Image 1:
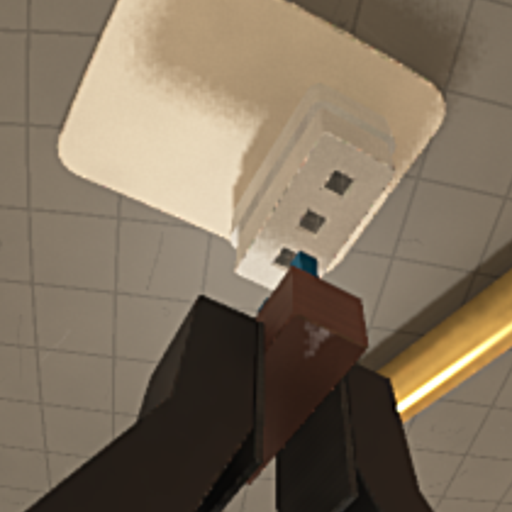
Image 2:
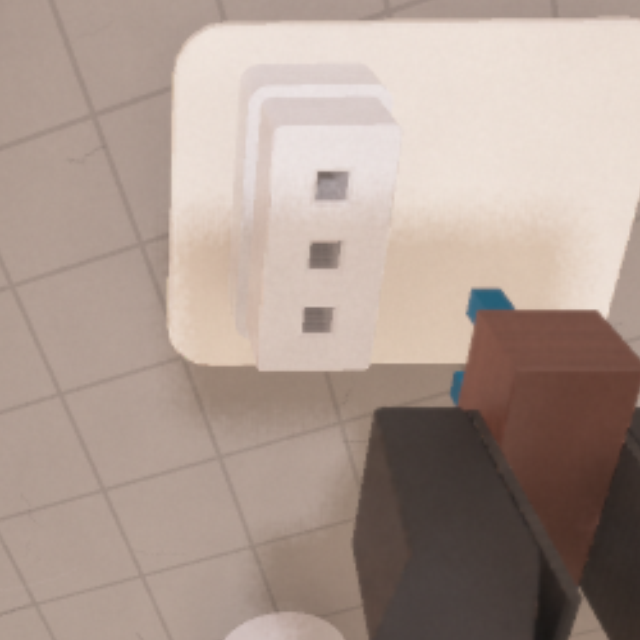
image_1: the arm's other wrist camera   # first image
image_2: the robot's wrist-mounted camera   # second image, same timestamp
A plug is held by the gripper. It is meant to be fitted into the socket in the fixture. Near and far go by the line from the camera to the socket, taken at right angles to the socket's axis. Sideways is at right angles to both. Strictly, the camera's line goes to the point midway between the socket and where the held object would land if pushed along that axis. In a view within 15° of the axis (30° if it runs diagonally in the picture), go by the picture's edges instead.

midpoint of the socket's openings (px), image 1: (312, 223)
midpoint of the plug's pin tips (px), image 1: (270, 308)
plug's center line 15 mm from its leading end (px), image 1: (269, 360)
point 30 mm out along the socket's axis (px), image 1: (318, 297)
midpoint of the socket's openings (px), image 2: (325, 257)
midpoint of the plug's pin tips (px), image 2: (465, 383)
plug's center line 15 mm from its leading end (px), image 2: (504, 451)
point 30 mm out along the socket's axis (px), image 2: (365, 349)
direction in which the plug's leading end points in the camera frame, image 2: [0.00, -0.51, 0.86]
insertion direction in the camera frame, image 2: [0.00, -0.51, 0.86]
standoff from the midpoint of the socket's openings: 39.9 mm
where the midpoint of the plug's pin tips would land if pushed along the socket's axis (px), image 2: (391, 253)
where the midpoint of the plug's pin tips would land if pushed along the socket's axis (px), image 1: (271, 206)
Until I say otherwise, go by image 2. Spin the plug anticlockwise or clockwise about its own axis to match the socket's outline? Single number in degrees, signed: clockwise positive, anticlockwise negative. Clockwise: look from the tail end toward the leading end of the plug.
-0.7
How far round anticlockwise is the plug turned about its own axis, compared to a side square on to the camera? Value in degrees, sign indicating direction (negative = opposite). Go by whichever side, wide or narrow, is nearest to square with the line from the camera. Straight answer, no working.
-33.6
